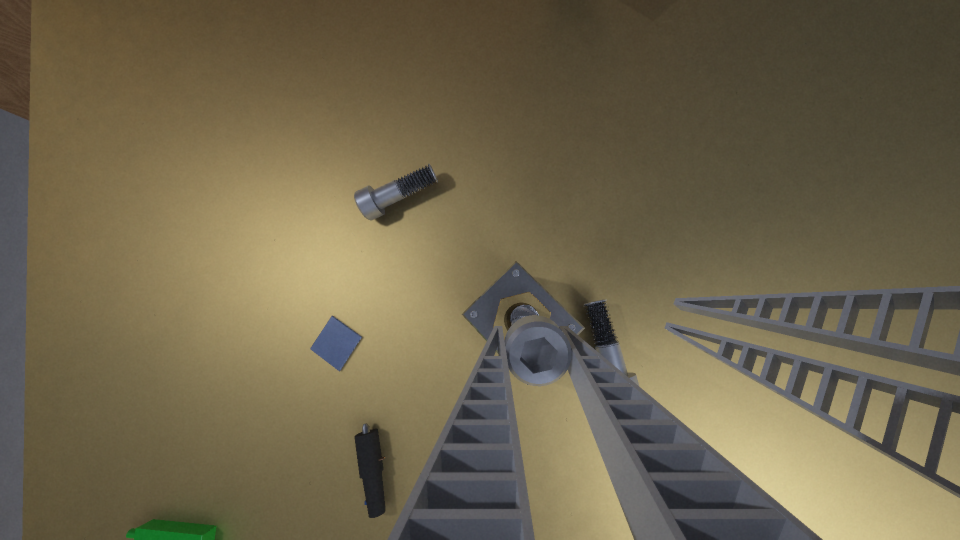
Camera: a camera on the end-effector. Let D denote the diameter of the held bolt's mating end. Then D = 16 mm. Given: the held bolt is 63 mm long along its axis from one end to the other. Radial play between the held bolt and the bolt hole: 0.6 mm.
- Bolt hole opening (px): (521, 320)
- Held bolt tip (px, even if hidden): (524, 318)
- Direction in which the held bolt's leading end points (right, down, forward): [0.05, -0.07, 1.00]

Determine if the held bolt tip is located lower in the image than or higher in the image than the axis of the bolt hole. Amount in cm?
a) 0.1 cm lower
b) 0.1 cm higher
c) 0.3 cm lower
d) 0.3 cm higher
b

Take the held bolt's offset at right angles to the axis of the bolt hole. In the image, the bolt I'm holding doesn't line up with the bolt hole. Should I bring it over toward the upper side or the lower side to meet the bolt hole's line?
lower

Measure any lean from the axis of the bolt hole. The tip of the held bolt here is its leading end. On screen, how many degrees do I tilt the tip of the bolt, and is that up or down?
14°, down

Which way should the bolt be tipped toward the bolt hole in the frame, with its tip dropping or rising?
dropping

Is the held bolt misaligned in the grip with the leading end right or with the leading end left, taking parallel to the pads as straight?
Right
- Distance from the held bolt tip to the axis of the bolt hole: 0.2 cm
